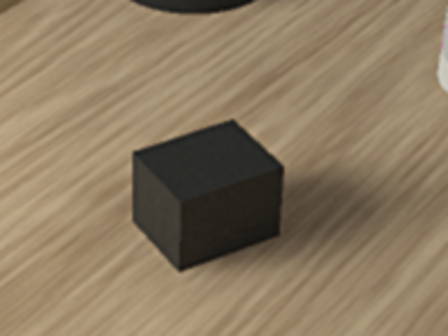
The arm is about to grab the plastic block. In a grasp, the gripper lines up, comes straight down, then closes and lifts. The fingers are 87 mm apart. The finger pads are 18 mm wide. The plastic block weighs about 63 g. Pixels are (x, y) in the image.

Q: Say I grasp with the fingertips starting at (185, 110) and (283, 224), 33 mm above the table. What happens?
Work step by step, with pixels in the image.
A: Way in: clear.
The fingers overlap it by 4 mm from their tips.
Width at the pads: 39 mm
Once gripped, the pads press on it head-on.
Weight: about 63 g
Center of mass: (206, 194), 10 mm horizontally from the middle of where it's gripped
The pads can hold that.
Answer: It's held firmly, and lifts cleanly.
